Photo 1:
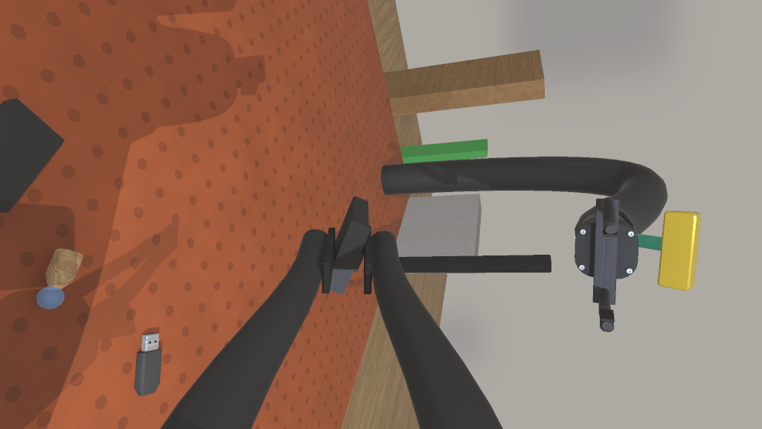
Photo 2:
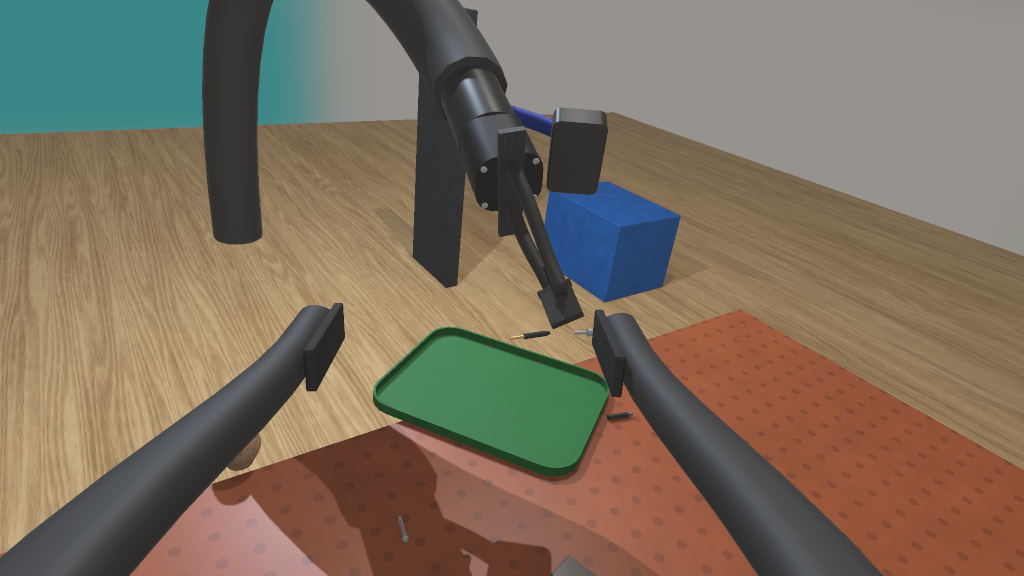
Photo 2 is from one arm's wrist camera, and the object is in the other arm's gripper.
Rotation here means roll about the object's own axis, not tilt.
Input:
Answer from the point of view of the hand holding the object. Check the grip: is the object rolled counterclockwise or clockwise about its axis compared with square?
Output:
Clockwise

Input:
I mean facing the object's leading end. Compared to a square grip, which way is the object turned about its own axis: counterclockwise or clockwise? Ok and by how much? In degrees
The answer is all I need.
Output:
Counterclockwise, 19.9 deg

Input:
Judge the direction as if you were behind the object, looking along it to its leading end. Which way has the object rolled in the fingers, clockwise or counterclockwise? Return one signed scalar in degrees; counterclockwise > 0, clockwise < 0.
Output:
-19.9

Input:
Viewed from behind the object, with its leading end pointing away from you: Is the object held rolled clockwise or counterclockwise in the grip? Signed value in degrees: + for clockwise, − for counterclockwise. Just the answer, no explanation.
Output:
19.9
